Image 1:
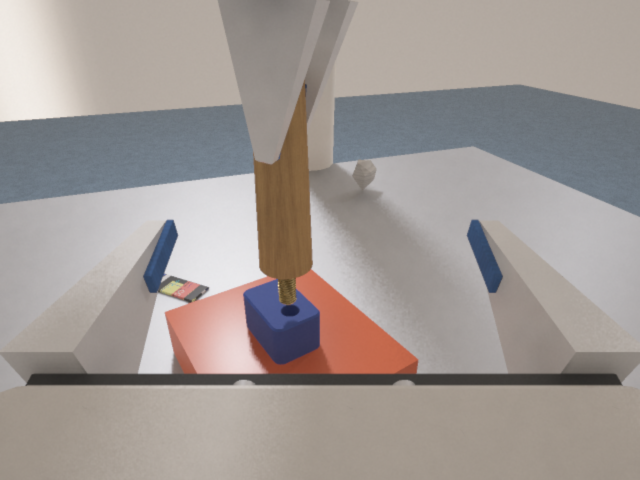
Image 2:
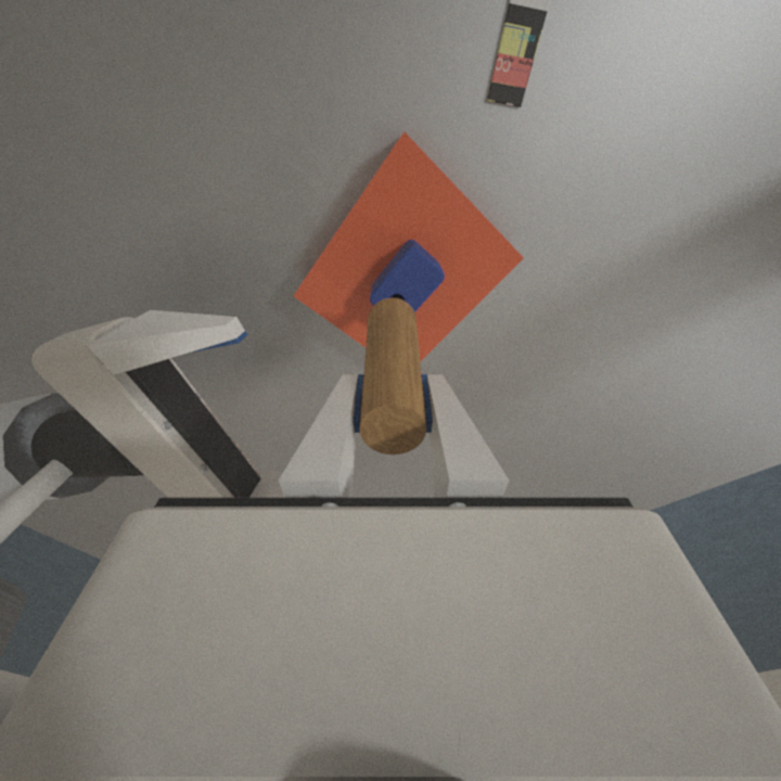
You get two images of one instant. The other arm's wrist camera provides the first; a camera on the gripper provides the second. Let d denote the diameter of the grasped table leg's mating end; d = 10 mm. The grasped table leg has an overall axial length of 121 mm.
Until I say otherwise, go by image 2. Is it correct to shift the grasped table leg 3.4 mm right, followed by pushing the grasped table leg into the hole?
Yes. It's already straight, so go ahead.
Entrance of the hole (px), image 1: (290, 310)
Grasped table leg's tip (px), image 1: (287, 299)
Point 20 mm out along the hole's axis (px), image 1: (288, 281)
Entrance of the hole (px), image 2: (396, 301)
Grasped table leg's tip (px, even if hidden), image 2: (391, 307)
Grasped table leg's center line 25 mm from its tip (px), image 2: (392, 322)
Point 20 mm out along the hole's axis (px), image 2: (397, 312)
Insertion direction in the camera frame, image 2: [0.00, -0.56, 0.83]
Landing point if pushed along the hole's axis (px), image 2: (391, 301)
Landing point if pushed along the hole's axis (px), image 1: (288, 314)
